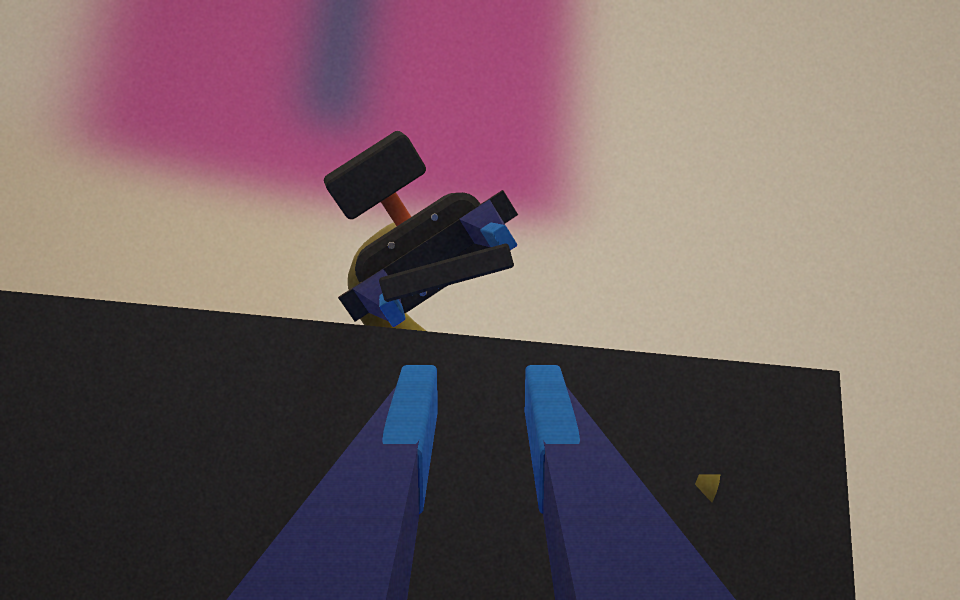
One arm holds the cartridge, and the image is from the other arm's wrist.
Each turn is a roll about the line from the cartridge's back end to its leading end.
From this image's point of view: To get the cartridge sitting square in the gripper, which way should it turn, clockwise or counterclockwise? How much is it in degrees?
18° counterclockwise
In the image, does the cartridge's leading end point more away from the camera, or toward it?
Toward
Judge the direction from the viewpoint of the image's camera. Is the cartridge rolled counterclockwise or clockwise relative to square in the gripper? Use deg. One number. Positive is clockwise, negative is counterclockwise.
+18
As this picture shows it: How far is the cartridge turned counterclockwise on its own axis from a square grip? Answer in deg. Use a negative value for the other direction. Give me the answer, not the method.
-18
